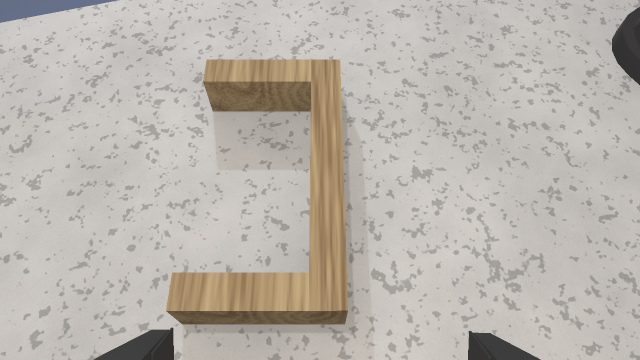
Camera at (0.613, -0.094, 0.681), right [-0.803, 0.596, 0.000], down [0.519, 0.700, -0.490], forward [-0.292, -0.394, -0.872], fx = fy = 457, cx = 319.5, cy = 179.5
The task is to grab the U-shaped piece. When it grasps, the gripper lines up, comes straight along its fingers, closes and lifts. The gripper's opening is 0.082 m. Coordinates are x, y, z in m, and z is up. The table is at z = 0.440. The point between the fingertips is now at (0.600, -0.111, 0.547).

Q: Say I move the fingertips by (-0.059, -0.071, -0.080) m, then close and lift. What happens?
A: It's held firmly, and lifts cleanly.

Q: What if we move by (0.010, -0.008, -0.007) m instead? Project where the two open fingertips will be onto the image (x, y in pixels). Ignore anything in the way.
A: (137, 346) and (418, 349)

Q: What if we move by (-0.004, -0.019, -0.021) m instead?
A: (175, 301) and (418, 303)

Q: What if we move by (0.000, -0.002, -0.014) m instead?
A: (183, 348) and (451, 351)

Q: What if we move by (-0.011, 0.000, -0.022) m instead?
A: (221, 336) and (471, 339)
